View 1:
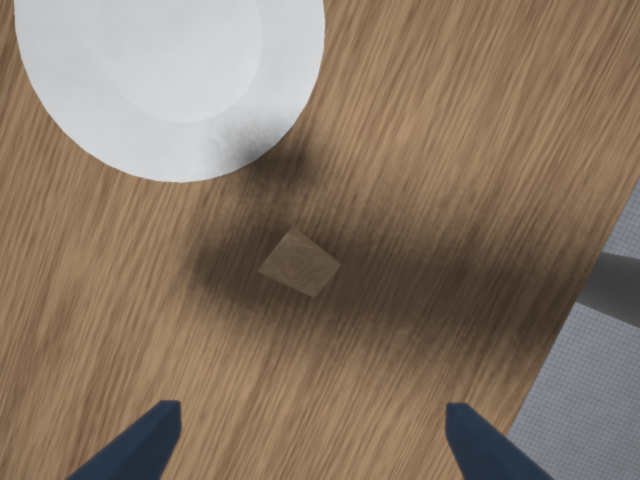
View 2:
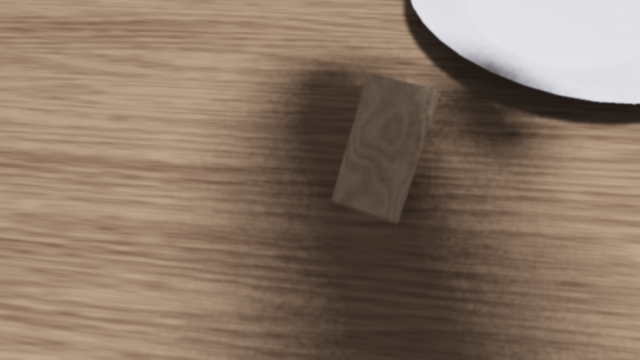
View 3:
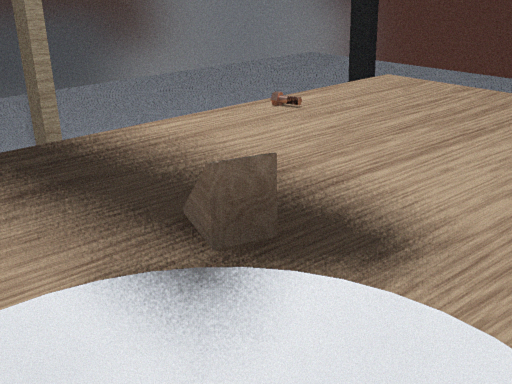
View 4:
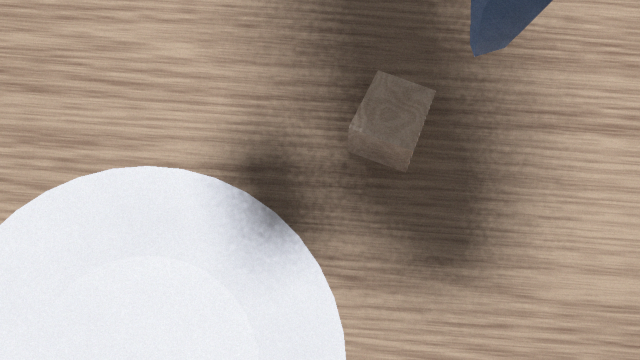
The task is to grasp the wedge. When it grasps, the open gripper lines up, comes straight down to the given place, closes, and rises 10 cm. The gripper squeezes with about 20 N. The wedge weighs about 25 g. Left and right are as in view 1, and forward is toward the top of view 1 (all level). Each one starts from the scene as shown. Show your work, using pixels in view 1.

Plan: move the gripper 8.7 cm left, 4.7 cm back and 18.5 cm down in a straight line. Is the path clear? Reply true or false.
Path of the gripper's tip: (313, 416) to (212, 332)
Height above the table: 17.8 cm to -0.7 cm
After 20.3 cm, a finger hits the table at (262, 329).
Answer: false

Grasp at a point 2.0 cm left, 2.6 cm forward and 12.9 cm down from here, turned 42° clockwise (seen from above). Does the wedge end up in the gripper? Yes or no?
Open fingertips: (239, 216) and (329, 299)
Their height above the table: 4.9 cm
Way in: clear.
Between the pads: nothing. They close 0.5 cm short of it.
Answer: No
